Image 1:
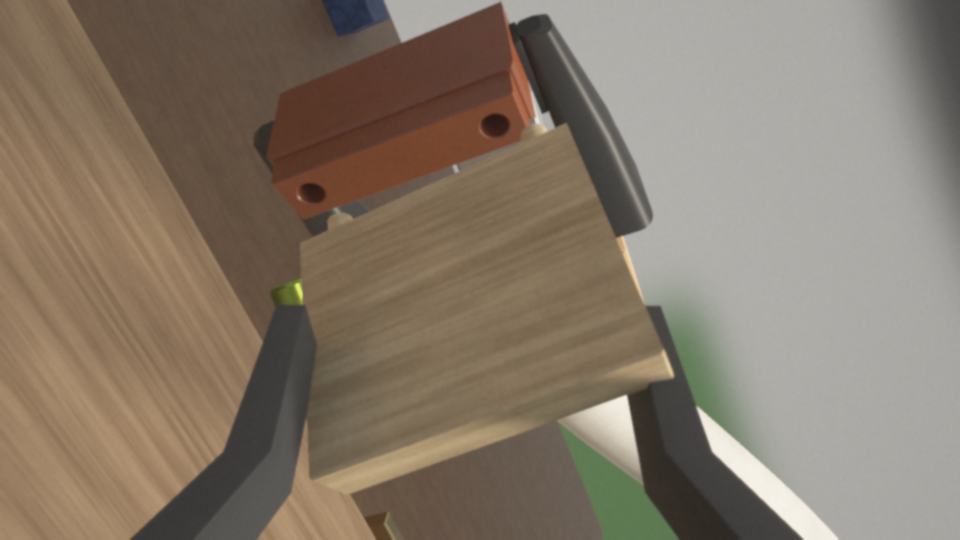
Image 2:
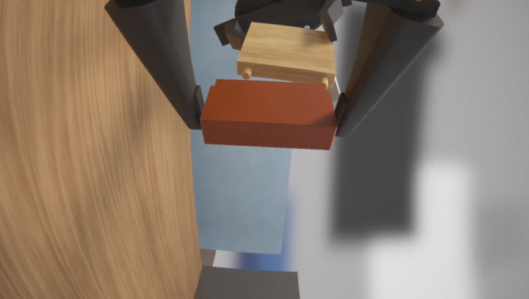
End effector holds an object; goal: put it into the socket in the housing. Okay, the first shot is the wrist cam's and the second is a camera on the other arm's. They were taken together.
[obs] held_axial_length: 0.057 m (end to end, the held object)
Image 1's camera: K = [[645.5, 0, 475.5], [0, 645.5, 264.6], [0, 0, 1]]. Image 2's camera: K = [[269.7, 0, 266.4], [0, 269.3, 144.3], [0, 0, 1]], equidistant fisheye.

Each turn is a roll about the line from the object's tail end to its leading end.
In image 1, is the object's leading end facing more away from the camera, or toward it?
Away
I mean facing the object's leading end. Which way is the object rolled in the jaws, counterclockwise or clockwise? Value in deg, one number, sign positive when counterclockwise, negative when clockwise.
-23
